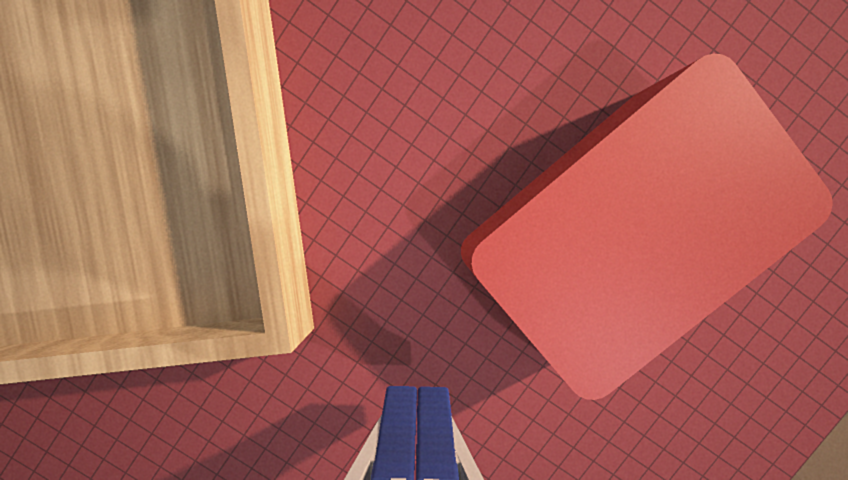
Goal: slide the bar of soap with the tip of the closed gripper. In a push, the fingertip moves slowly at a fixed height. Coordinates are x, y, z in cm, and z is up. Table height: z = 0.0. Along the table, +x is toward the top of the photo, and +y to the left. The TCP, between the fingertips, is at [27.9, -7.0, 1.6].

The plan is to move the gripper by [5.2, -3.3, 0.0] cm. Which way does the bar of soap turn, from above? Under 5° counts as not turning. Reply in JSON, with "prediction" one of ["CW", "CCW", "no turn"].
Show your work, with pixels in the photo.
The push goes from [417, 398] to [526, 231].
In the photo, it goes mostly up.
The center of mass is at [622, 231]. Projected to the push's height, it's at [628, 231].
The push's line passes left of the center of mass.
Pushing up, left of the center of mass, turns it clockwise.
Answer: {"prediction": "CW"}

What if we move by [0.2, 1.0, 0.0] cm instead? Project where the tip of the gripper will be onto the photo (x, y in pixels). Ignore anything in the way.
[384, 392]

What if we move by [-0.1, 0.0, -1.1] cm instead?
[417, 382]
